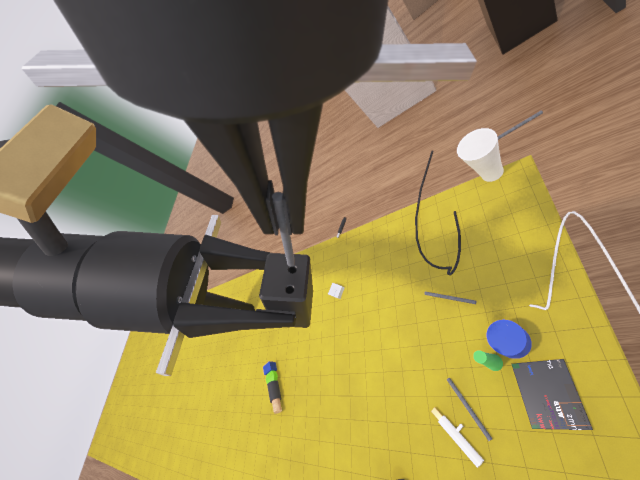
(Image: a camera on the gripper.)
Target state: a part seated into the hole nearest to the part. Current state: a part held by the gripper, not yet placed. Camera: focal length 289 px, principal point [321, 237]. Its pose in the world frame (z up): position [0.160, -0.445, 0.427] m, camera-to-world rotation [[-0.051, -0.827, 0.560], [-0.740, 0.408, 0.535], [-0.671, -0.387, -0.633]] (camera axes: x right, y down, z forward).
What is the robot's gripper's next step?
Swing the part's back end 5 degrees away from the camera, pivoting on its tip. Then slide it straight in.
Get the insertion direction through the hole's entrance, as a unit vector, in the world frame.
[0.00, 0.66, -0.75]
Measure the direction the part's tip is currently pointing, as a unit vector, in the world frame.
[0.08, 0.67, -0.74]
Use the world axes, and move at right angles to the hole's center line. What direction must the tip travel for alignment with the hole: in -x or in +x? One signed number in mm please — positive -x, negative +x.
0
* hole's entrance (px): [292, 269]
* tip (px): [291, 263]
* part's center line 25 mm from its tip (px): [287, 245]
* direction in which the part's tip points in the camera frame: [-0.01, 0.49, 0.87]
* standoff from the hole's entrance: 9 mm
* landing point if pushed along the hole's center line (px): [292, 269]
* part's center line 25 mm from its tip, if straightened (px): [286, 242]
